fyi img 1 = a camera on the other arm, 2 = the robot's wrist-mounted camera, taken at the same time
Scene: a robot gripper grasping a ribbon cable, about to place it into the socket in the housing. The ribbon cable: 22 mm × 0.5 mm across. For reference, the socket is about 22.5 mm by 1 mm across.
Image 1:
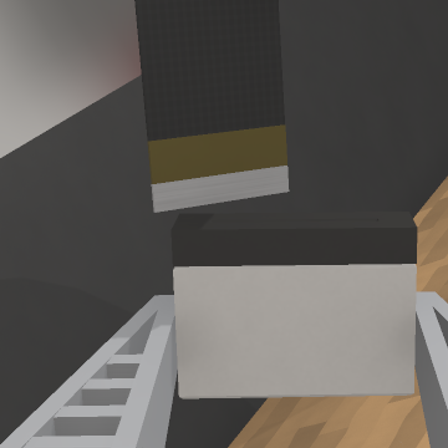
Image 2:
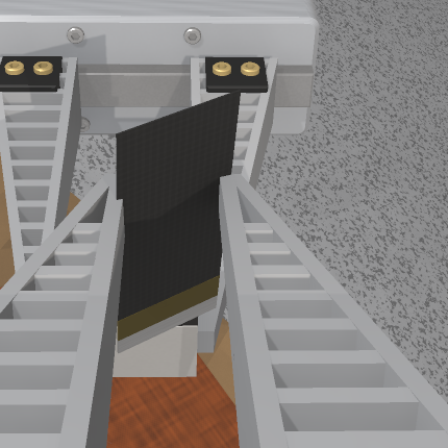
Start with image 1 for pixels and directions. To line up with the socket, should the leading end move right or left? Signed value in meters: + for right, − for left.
+0.010

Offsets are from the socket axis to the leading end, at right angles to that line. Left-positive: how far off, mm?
10 mm

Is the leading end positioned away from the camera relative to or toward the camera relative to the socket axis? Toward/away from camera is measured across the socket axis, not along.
Away

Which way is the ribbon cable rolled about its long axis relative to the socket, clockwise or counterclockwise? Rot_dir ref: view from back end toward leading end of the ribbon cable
Counterclockwise

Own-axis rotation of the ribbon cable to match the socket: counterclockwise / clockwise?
Clockwise

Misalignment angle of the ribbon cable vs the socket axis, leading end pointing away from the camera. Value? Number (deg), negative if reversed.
+0.3

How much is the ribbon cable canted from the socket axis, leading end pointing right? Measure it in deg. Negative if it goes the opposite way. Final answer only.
+2.2

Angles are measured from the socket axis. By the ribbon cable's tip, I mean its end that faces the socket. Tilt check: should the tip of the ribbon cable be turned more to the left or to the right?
left

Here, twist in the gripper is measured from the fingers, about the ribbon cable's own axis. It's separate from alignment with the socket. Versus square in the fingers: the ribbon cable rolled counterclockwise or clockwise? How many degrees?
Counterclockwise, 31.1 deg
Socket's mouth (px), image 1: (294, 220)
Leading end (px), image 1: (223, 201)
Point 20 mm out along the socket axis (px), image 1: (292, 71)
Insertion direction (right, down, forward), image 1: [0.00, 0.95, 0.30]
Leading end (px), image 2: (167, 329)
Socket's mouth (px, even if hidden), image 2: (116, 288)
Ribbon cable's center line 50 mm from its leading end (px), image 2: (179, 136)
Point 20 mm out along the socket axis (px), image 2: (112, 221)
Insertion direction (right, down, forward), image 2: [-0.02, 0.70, 0.72]
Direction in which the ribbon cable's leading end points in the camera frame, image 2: [-0.06, 0.70, 0.71]
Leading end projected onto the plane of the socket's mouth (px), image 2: (167, 331)
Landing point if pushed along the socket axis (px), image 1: (223, 206)

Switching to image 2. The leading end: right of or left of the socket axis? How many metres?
Right, 0.010 m

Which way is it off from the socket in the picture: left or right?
Right
